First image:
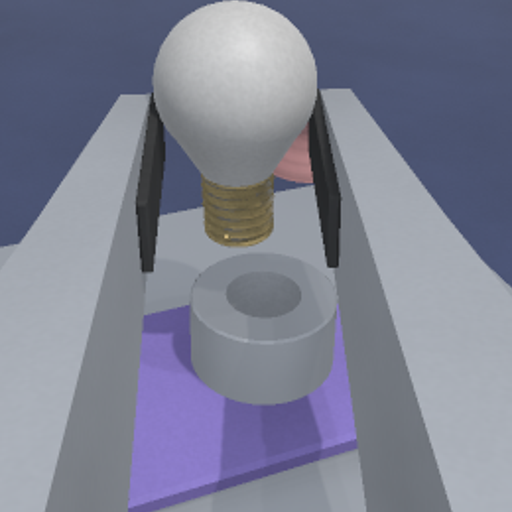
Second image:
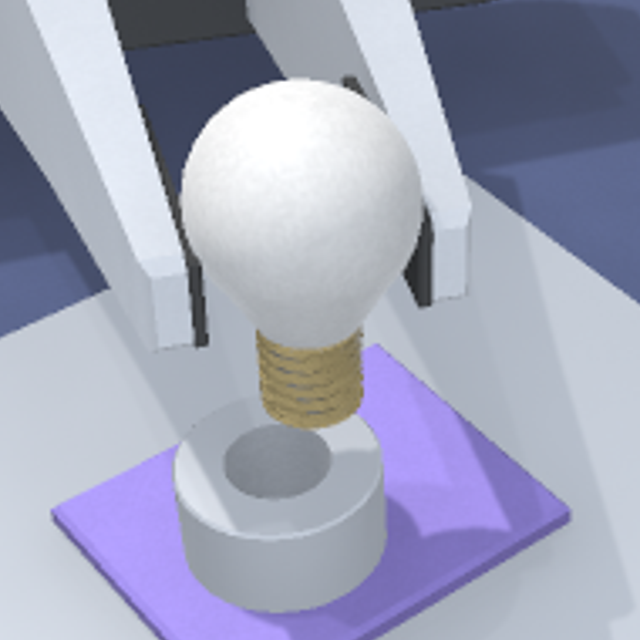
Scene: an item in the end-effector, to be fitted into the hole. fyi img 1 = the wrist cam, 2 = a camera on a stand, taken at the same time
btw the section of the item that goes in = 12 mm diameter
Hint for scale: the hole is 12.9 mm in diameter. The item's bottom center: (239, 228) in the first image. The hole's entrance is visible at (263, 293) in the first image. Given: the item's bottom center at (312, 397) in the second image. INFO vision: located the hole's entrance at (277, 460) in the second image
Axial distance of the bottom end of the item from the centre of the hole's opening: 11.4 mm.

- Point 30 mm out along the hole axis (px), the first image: (268, 137)
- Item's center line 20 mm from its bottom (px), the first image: (236, 122)
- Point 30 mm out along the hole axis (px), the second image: (256, 262)
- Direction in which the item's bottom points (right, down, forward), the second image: [-0.04, 0.75, 0.66]
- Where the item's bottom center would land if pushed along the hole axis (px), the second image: (318, 468)
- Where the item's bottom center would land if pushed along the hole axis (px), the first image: (238, 283)
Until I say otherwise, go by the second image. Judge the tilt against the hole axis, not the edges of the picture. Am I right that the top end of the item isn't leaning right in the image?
No
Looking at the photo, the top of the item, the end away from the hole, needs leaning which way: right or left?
left
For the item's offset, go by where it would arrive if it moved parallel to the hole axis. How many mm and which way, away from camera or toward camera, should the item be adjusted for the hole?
2 mm away from the camera.
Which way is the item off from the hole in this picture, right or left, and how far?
Right, 5 mm
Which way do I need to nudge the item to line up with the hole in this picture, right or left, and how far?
Left, 5 mm
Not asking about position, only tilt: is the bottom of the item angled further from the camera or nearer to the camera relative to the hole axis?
Nearer
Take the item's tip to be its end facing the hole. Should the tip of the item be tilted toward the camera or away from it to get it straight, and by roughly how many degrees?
Away from the camera, 2°
